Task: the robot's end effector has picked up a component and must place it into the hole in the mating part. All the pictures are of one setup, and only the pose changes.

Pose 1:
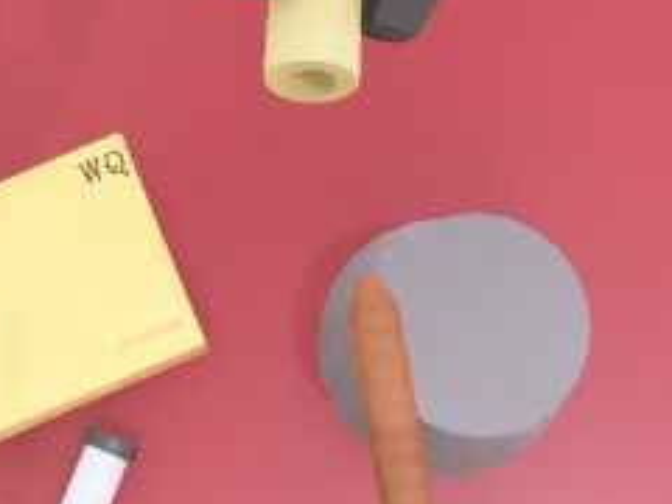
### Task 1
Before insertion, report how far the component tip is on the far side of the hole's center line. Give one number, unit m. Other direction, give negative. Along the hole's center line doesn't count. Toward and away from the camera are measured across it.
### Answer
0.0024
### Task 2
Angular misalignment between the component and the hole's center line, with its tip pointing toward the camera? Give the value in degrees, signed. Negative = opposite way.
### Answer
5
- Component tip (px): [368, 279]

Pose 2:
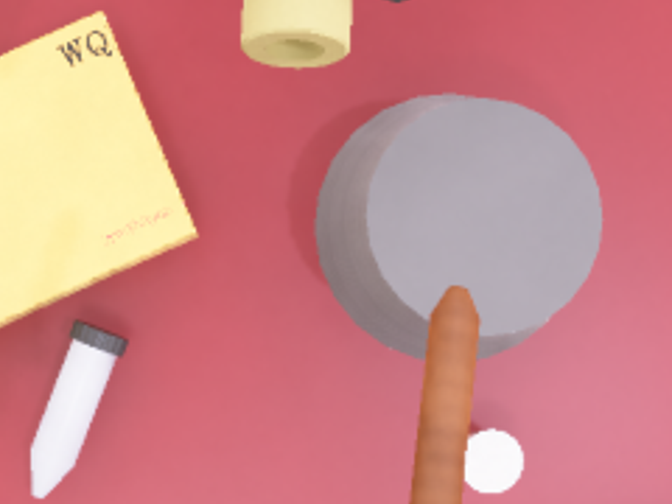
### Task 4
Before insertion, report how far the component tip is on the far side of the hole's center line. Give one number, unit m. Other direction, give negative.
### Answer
0.0264
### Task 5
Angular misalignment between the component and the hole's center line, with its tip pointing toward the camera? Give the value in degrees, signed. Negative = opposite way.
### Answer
-12
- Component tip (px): [458, 289]

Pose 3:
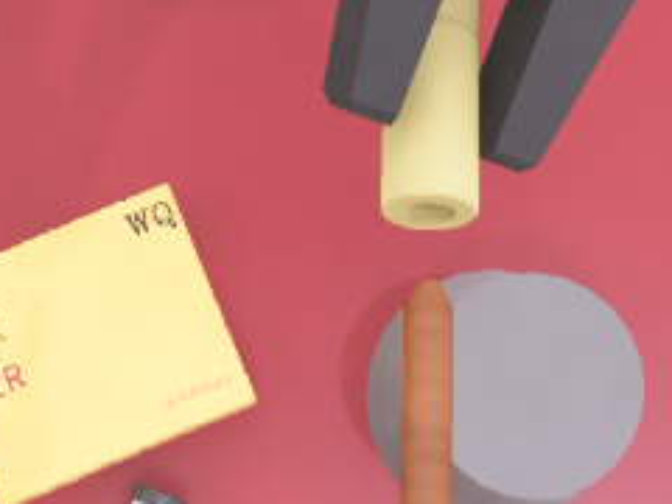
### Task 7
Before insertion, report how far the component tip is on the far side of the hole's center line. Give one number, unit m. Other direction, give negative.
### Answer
0.0045
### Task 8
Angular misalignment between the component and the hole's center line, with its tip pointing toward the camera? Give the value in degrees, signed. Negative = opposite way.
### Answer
0
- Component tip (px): [429, 282]
